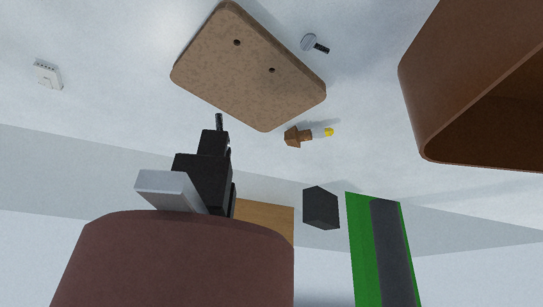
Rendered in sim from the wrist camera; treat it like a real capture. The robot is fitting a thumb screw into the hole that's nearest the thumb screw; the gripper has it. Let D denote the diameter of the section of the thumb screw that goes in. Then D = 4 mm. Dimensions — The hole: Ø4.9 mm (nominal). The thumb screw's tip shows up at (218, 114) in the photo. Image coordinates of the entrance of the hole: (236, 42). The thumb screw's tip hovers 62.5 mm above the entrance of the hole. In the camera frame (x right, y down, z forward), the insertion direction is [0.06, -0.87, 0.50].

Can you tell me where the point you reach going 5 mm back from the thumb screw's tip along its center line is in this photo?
(219, 122)
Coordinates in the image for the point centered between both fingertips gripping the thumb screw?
(218, 139)
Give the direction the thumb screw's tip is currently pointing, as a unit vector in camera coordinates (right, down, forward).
[-0.12, -0.96, 0.27]
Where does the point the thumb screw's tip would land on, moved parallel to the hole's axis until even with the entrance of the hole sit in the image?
(234, 40)
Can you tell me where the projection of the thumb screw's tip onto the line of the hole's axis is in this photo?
(221, 116)
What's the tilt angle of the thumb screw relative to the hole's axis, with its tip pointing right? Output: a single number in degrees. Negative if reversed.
-14.0
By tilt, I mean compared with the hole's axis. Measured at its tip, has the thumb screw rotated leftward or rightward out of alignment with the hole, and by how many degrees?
Leftward, 14.0°
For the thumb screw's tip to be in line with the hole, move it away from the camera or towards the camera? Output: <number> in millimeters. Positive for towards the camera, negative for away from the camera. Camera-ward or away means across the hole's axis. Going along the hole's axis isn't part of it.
-1.1
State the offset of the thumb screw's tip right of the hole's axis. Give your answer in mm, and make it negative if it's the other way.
-1.8
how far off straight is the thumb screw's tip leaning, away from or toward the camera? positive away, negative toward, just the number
-10.4°
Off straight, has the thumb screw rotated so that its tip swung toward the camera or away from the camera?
Toward the camera
